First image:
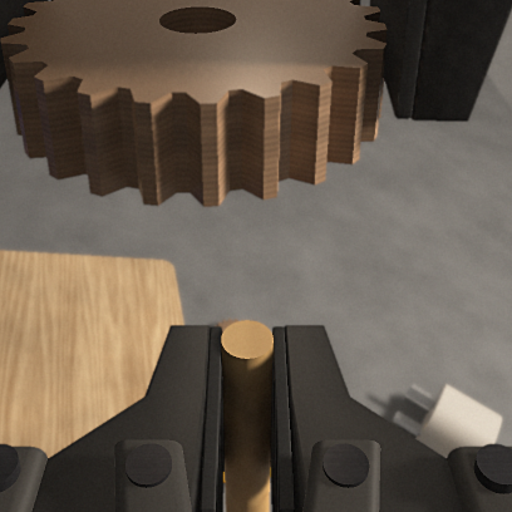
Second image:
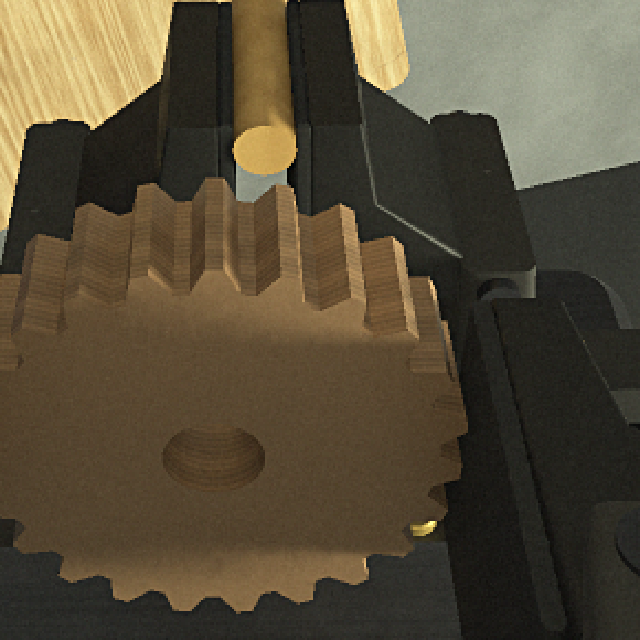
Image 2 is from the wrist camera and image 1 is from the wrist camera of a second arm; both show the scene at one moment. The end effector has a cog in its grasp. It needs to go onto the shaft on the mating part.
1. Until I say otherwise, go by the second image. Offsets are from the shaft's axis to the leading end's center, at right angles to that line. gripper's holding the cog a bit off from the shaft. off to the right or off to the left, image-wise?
to the left

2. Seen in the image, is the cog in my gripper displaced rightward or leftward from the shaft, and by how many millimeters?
Leftward, 4.9 mm

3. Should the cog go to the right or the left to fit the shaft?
It should go to the right.

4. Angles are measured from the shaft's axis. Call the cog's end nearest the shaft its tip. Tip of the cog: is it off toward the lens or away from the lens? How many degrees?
Away from the lens, 2°

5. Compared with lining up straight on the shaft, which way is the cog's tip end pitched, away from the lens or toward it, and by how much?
Away from the lens, 2°

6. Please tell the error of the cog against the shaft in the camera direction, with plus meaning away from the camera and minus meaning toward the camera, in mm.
-3.5 mm

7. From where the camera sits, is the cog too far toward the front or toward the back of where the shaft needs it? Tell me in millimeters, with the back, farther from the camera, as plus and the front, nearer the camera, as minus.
-3.5 mm

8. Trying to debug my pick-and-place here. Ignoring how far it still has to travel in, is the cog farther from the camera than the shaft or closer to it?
Closer
